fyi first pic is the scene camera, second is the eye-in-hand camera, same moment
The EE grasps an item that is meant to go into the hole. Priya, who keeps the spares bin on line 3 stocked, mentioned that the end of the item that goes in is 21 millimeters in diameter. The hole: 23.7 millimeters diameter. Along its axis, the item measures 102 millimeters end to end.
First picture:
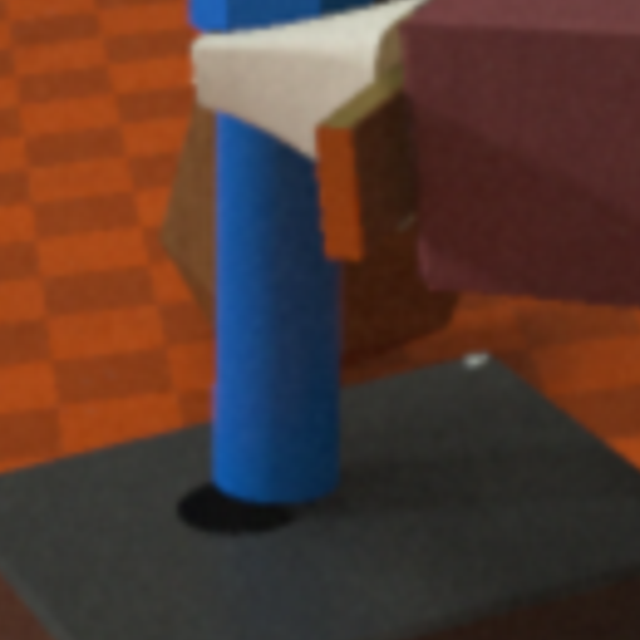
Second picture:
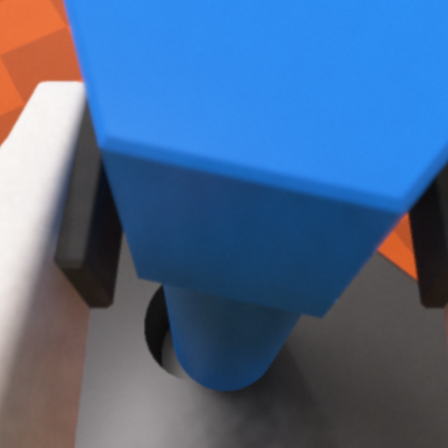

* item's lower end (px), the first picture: [276, 479]
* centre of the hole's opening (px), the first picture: [246, 504]
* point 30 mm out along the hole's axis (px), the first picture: [229, 341]
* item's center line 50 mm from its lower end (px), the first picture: [279, 197]
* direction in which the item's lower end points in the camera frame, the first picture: [0.01, 0.95, 0.31]
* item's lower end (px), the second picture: [226, 334]
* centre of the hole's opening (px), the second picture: [201, 320]
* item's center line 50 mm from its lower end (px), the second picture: [241, 256]
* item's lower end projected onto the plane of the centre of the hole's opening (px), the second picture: [226, 337]
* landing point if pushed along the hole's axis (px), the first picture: [278, 493]
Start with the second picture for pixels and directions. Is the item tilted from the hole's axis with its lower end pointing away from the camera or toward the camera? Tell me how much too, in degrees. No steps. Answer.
away, 5 degrees
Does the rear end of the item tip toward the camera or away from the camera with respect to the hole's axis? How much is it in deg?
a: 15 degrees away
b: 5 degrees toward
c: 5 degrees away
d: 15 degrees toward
b
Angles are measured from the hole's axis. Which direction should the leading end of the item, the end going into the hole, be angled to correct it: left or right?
right
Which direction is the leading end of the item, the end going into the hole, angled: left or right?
left
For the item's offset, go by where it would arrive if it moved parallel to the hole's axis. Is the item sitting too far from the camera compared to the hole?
No
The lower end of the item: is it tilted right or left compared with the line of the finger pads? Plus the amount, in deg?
left, 6 degrees
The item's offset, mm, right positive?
4.1 mm
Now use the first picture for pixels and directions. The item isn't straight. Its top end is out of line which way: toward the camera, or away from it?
away
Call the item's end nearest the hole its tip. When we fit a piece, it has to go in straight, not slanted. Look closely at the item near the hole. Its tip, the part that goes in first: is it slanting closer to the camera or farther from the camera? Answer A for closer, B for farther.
A
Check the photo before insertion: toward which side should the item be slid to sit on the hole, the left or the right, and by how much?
The left, 5.6 mm
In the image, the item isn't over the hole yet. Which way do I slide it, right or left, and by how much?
Left, 5.6 mm
